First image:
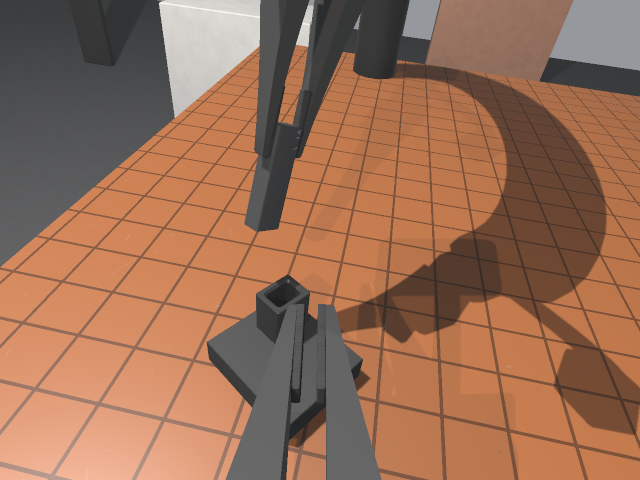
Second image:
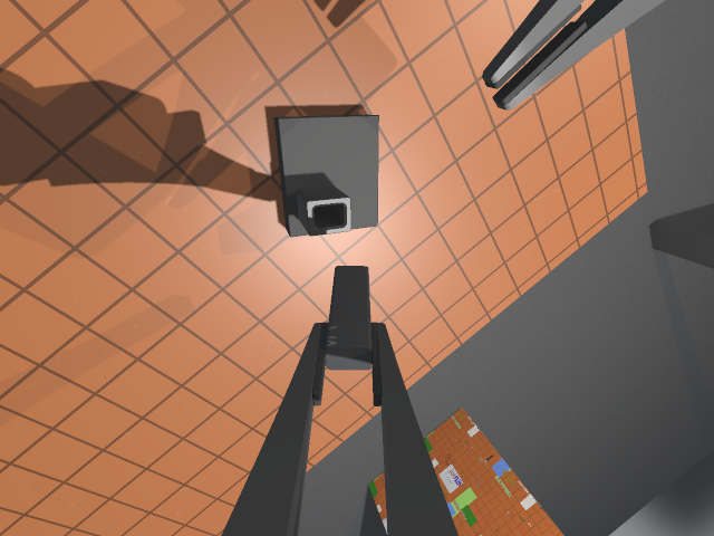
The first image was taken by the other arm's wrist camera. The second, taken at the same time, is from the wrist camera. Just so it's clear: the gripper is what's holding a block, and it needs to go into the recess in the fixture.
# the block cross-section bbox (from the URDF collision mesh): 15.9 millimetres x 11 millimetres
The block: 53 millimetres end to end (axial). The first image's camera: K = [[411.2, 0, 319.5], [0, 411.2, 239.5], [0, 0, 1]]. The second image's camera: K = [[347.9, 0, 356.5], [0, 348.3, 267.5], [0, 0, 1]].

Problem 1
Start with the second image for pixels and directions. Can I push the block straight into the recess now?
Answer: No. Swing the block's tail end 20° right and 6° toward the top of the picture, pivoting on its tip. Move the block 0.5 mm left and 18.9 mm toward the top of the picture. Then guide it straight in.
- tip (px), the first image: (261, 226)
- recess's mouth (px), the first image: (283, 292)
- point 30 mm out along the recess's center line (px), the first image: (285, 252)
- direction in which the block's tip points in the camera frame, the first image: [-0.25, 0.90, 0.35]
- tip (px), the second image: (351, 275)
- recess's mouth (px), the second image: (329, 216)
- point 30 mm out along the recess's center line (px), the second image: (346, 234)
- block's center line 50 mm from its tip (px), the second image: (348, 352)
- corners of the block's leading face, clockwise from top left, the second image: (334, 265), (368, 265), (368, 285), (335, 285)
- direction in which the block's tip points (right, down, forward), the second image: [0.01, -0.51, 0.86]
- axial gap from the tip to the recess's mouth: 35.2 mm
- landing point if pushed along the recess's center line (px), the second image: (331, 249)
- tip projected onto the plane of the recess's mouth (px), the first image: (261, 274)

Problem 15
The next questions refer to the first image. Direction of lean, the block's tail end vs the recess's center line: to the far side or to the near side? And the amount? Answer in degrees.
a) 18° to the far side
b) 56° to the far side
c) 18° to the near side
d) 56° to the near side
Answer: a

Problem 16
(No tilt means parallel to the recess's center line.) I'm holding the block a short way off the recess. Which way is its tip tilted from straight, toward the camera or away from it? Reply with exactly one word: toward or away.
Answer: toward

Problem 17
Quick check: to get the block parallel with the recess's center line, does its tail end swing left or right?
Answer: left

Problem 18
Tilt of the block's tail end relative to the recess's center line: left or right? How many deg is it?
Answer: right, 11°
